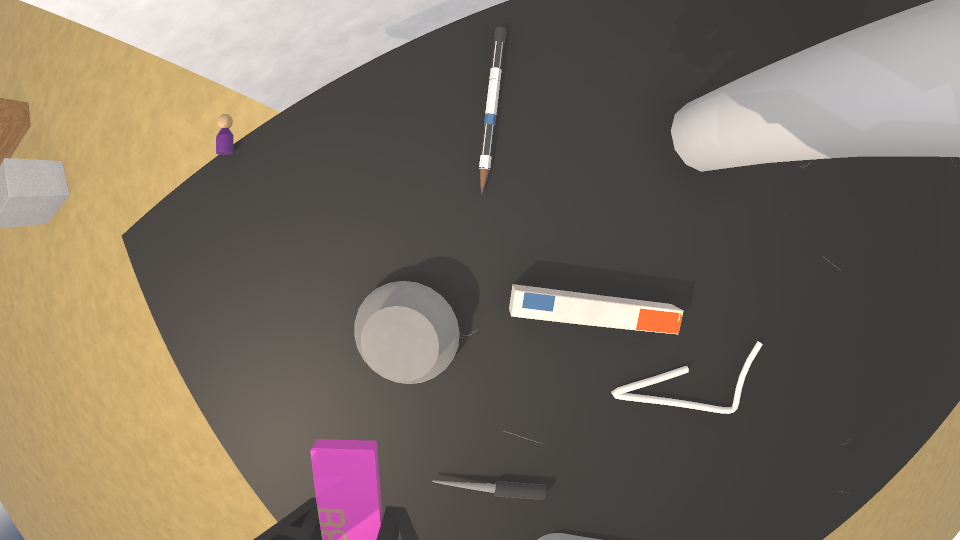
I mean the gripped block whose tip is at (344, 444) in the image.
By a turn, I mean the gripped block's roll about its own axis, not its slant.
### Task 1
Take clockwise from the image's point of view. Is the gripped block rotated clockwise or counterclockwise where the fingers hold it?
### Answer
Counterclockwise

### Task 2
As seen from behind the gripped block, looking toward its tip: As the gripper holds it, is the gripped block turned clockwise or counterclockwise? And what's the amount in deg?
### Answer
Clockwise, 9.7°
